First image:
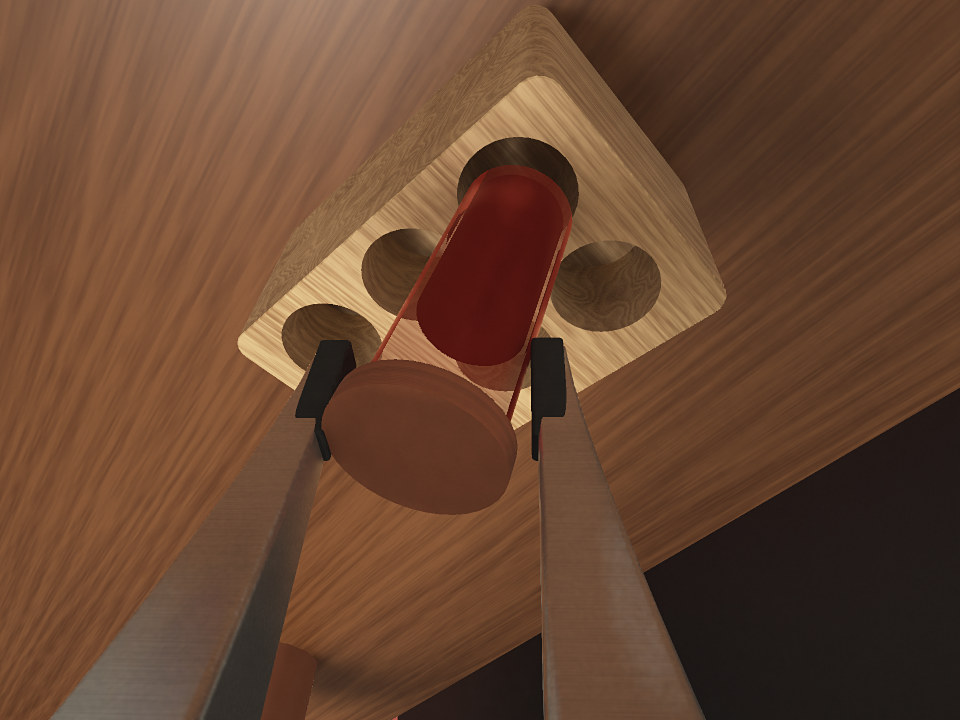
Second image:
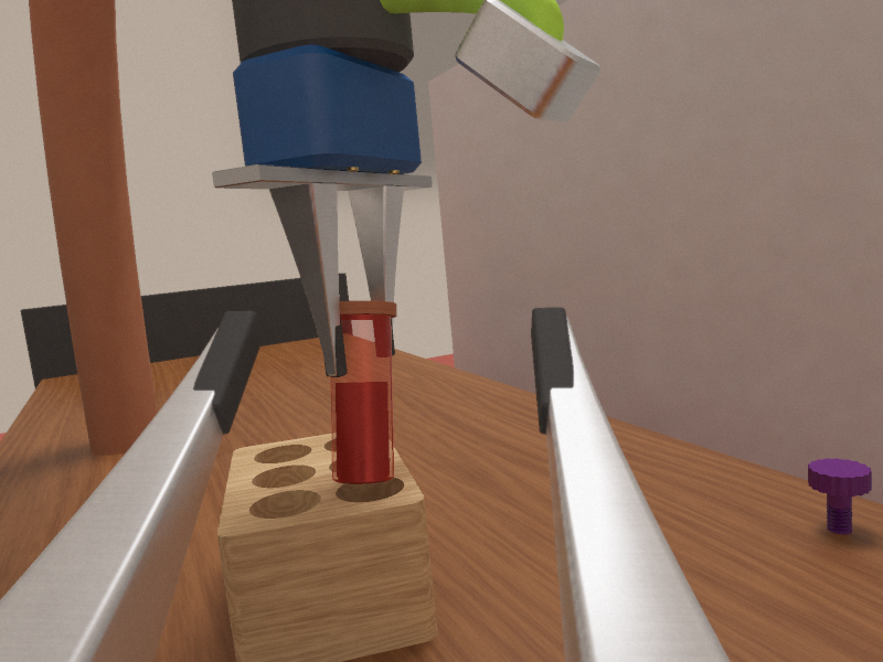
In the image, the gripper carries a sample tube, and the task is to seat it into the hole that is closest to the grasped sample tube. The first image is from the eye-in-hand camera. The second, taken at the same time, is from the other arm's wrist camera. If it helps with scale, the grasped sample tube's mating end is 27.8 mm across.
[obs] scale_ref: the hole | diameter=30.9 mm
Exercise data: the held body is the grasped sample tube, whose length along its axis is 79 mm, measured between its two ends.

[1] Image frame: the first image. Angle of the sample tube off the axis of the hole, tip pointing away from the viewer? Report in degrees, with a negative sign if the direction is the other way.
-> -2

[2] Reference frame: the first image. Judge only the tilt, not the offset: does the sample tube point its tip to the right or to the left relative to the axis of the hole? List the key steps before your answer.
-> Tip at [518, 214]
50 mm back along its center line: [462, 342]
If it were straight, that would be at [516, 339]
The difference has a component of 54.4 px to the left
At about 5.05 px/mm, that's 54.4 / 5.05 = 10.8 mm
Its tail end leans asin(10.8 / 50) = 12° that way, so its tip points to the right
Final answer: right

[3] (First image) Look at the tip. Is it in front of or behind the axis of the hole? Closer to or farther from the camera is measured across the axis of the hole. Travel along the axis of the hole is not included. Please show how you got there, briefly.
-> The first image: tip at [518, 214], hole at [517, 196]
The second image: tip at [363, 479], hole at [370, 488]
Let g be the gap along the axis, d the offset away from the first image's camera, and s the offset to the right in the first image
s ≈ 0.2 mm
In the first image it looks 4.5 mm out along the axis: 0.45 g + 0.89 d = 4.5
In the second image it looks 4.3 mm out along the axis: 0.94 g + 0.21 d - 0.28 s = 4.3
Solving: g = 4.0 mm, d = 3.1 mm
Final answer: behind

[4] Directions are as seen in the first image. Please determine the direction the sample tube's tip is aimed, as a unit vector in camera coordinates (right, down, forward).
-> [0.25, -0.67, 0.70]

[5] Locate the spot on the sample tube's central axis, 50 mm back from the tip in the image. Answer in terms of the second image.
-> [361, 368]

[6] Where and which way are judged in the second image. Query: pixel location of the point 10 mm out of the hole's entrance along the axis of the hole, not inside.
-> [367, 467]

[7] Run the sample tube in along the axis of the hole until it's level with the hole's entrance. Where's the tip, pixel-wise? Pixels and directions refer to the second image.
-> [364, 488]

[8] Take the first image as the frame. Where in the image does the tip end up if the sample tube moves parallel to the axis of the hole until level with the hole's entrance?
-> [518, 206]

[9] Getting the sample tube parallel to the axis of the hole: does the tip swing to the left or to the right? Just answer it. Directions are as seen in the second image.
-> right

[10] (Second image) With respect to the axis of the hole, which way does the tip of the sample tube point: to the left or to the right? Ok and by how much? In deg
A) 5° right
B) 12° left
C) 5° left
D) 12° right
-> C
